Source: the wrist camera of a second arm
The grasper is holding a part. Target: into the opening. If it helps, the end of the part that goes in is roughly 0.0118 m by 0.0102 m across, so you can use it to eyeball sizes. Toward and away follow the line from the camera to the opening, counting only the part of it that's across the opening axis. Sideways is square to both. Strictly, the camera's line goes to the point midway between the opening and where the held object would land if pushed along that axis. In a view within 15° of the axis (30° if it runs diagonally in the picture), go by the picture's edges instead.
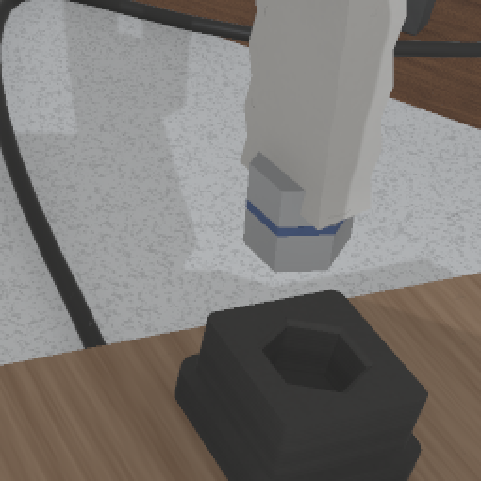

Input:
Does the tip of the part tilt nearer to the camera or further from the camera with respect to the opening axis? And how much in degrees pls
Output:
Further, 6.0 deg

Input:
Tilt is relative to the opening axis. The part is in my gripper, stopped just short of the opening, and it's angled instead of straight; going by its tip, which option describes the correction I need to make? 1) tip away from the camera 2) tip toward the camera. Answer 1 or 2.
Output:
2

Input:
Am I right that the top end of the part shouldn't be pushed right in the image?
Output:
No

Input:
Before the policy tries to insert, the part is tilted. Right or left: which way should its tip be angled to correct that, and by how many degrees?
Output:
Left, 7.2 degrees

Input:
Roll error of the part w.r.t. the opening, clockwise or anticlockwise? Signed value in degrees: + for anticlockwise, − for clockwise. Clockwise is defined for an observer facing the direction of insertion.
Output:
6.4

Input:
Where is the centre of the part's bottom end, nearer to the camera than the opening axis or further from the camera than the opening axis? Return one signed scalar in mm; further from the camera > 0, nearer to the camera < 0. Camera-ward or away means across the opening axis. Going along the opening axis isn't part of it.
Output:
-3.5

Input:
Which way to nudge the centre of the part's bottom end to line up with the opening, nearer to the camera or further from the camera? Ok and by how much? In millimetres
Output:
Further, 3.5 mm
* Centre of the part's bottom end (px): (296, 243)
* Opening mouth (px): (315, 354)
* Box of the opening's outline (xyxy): [265, 322, 365, 388]
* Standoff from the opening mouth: 17.2 mm
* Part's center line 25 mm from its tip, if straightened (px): (359, 30)
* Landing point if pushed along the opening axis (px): (262, 357)
